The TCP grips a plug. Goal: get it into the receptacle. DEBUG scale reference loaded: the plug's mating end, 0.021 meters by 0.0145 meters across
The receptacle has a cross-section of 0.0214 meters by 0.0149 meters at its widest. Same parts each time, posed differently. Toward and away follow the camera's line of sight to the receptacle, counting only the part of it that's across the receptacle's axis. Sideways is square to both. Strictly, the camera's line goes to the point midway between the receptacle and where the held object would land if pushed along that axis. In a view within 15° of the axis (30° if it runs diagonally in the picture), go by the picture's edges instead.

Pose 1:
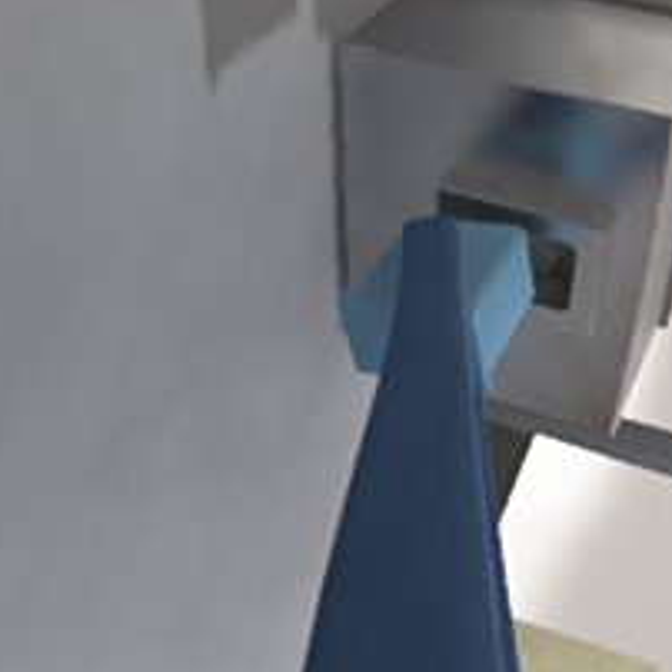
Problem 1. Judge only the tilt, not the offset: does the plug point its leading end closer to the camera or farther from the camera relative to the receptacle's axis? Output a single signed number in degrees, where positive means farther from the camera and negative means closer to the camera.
0
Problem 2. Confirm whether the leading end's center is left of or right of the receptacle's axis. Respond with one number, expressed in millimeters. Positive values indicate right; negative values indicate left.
-6.7
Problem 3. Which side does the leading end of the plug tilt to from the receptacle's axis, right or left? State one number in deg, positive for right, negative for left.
0
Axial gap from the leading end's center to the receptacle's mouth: 4.9 mm

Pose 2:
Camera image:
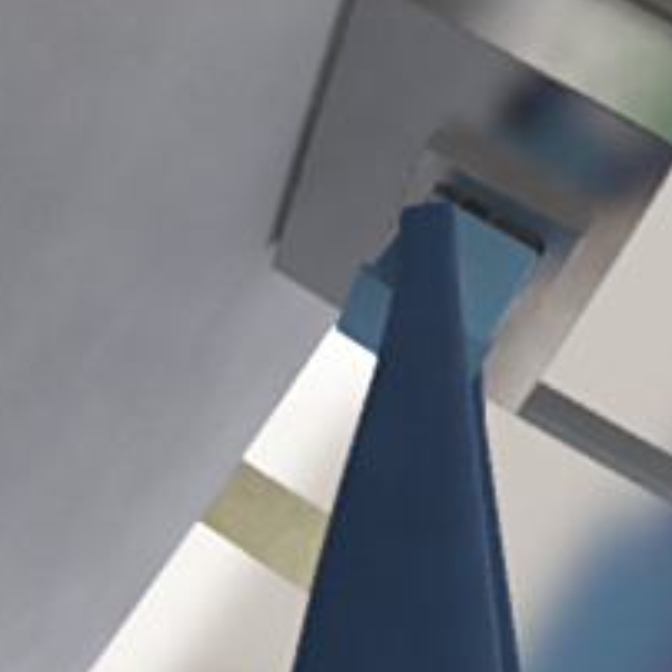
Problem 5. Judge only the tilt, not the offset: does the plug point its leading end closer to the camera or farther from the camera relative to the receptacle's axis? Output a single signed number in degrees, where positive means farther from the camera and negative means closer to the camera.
0
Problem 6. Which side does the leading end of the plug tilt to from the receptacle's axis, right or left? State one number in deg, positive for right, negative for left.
0
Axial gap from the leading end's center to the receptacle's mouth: 2.9 mm

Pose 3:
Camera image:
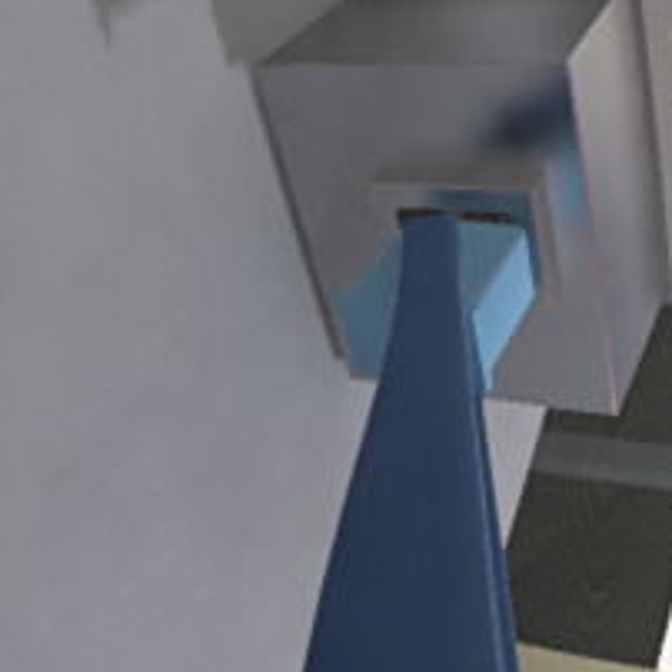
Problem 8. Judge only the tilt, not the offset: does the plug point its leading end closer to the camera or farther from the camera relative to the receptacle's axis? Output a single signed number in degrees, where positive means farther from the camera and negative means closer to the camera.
0
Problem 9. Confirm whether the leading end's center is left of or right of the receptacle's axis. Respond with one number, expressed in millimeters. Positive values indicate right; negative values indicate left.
2.7
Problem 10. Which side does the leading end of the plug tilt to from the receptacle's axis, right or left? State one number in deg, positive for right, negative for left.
0
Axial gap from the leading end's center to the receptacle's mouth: 1.1 mm

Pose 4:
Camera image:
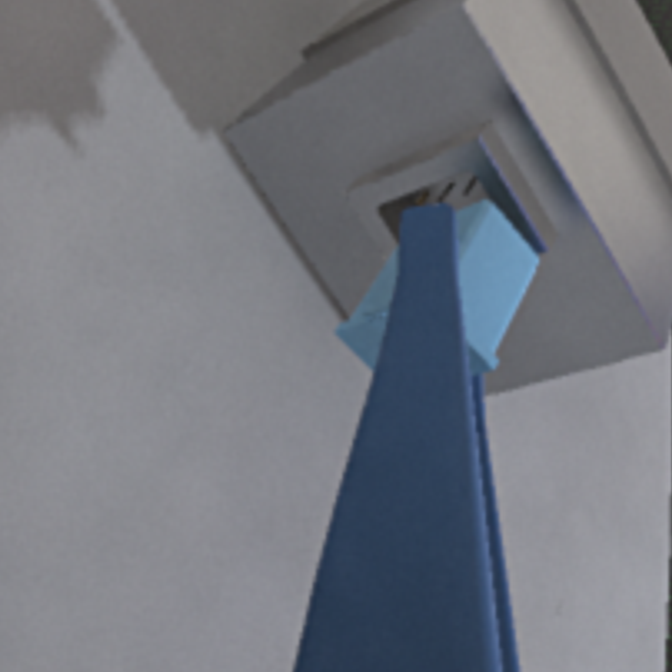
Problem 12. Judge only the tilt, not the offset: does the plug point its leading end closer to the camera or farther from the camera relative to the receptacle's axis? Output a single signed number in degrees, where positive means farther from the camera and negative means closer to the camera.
-10
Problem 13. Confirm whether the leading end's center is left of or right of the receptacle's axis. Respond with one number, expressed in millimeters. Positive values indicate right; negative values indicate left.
6.1
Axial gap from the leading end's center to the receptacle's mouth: 5.6 mm

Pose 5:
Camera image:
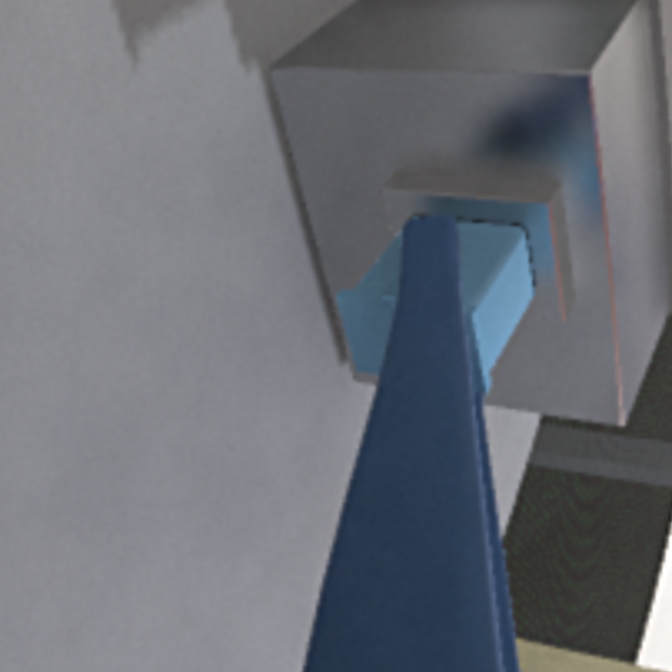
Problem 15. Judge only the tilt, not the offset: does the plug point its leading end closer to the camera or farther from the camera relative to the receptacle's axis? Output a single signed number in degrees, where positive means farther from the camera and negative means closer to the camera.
0
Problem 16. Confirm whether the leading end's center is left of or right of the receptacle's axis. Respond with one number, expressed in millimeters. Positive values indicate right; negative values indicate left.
0.0
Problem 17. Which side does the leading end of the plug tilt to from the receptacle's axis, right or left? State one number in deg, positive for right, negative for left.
0
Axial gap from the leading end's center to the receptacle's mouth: 0.2 mm

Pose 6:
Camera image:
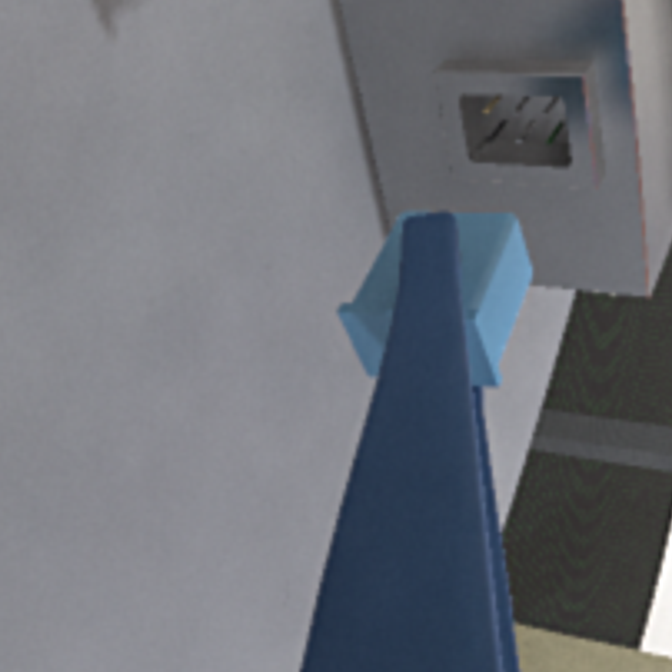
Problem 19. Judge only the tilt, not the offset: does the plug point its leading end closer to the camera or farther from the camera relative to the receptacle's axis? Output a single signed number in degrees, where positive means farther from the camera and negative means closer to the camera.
-5
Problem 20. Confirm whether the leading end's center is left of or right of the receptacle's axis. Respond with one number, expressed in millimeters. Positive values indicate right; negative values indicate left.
4.8
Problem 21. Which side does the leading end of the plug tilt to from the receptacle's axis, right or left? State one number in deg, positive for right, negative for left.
-8
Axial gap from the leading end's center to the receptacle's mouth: 30.3 mm

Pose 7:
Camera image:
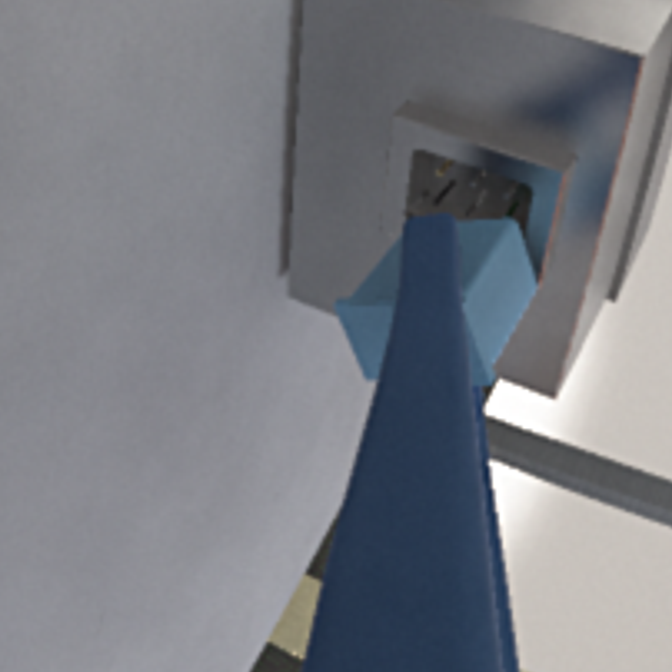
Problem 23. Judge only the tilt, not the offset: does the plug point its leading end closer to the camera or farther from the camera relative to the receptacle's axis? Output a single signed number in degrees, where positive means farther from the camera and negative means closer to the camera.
-3
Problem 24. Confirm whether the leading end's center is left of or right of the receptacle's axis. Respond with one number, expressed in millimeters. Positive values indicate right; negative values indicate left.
5.9
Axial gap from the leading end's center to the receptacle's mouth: 1.7 mm

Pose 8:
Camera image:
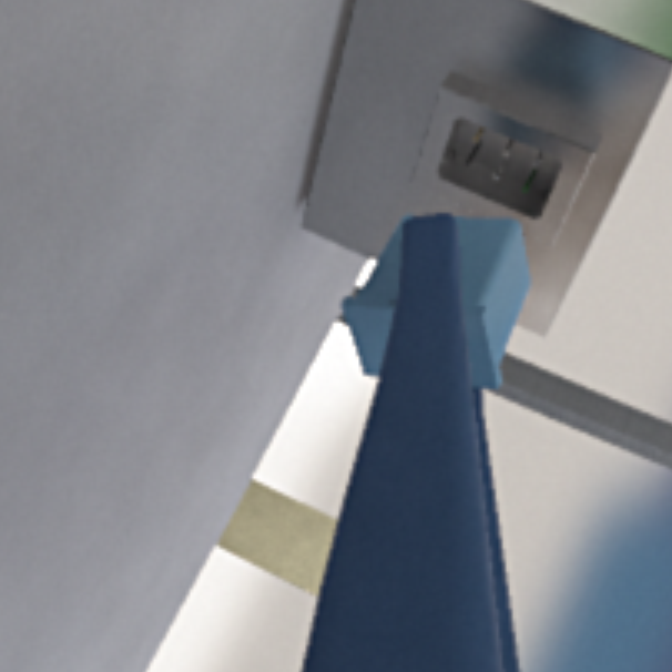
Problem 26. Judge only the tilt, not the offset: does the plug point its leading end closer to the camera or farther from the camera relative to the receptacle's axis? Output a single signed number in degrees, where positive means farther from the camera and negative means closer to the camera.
-1
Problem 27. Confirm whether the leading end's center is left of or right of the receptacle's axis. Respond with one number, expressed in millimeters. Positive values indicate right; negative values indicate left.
1.7
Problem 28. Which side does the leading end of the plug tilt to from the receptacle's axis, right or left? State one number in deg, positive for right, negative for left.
-1
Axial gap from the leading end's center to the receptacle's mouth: 22.8 mm
